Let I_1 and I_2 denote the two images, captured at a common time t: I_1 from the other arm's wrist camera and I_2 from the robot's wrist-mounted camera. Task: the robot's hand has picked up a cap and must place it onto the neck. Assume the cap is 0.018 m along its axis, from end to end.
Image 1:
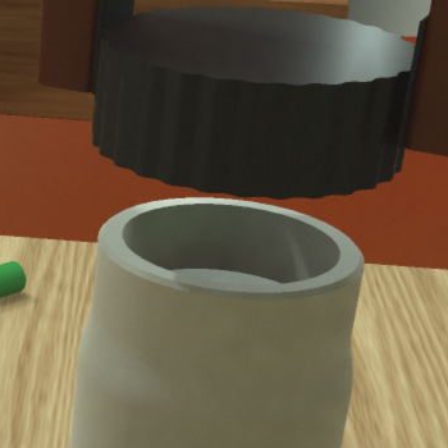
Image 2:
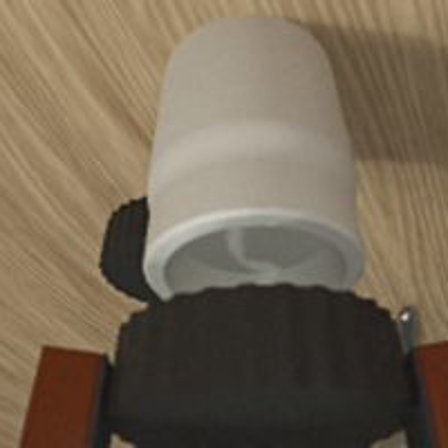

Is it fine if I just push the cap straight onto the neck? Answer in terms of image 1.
Yes. It's lined up and straight, so slide it straight on.
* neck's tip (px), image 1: (229, 241)
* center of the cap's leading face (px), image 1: (243, 146)
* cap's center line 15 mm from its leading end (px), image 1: (255, 60)
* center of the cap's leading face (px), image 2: (258, 349)
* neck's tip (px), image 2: (255, 278)
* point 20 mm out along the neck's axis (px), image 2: (258, 361)
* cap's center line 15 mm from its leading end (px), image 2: (260, 419)
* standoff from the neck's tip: 17 mm
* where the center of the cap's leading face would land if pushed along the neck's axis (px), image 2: (255, 277)
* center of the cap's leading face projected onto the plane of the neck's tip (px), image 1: (230, 240)
